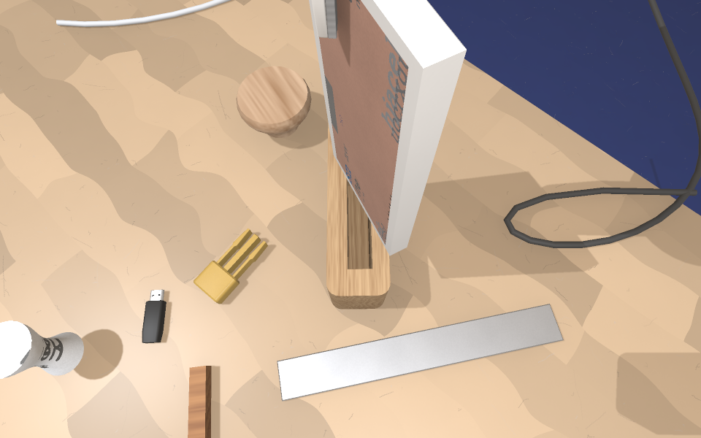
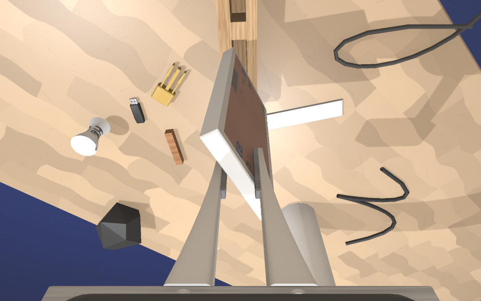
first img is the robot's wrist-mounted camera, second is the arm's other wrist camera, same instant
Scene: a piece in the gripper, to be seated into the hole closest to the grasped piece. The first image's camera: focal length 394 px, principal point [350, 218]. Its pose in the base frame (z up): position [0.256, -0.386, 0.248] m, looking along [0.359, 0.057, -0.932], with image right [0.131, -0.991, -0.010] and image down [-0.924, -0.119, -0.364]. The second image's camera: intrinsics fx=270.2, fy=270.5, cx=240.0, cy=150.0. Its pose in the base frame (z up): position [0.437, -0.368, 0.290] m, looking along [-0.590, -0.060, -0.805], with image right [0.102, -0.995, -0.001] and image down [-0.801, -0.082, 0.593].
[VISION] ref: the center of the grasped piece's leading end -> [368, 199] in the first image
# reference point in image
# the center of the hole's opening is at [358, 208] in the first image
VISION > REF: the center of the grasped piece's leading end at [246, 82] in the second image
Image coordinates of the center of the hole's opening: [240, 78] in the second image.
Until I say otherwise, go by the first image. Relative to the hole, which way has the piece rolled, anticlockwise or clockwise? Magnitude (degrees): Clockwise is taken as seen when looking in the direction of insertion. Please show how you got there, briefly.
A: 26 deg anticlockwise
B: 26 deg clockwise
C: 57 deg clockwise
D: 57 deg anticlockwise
Across its leading end, its midline runs from [361, 202] to [375, 196]
Matched to the hole, that would run from [360, 199] to [376, 199]
So it's rolled about 26° anticlockwise
Answer: A

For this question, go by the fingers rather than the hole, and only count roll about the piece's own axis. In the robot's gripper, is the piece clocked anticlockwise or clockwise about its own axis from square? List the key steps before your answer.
Across its leading end, its midline runs from [361, 202] to [375, 196]
Square in the fingers, that would run from [360, 199] to [376, 199]
So it's rolled about 28° anticlockwise
Answer: anticlockwise

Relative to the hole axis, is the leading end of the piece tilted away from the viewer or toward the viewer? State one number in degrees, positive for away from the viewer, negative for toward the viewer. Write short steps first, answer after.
If it were straight, the piece would be seen about 24° from end-on
It's seen about 24° from end-on
Its rear end leans 24 - 24 = 0°
Answer: 0

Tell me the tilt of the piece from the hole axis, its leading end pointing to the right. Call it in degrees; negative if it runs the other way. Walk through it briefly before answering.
Leading end at [368, 199]
50 mm back along its center line: [368, 149]
If it were straight, that would be at [372, 149]
The difference has a component of 3.9 px to the left
At about 2.42 px/mm, that's 3.9 / 2.42 = 1.6 mm
Its rear end leans asin(1.6 / 50) = 2° that way, so its leading end points to the right
Answer: 2
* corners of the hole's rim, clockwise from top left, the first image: [346, 155], [368, 154], [372, 268], [347, 268]
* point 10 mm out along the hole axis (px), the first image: [359, 201]
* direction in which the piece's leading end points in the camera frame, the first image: [0.04, 0.37, 0.93]
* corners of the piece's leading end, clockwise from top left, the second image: [224, 52], [233, 47], [265, 108], [257, 112]
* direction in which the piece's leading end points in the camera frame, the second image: [0.03, -0.59, 0.81]
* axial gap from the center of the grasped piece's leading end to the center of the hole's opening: 11.6 mm
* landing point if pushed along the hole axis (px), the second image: [245, 77]
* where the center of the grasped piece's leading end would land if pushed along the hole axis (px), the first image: [367, 207]
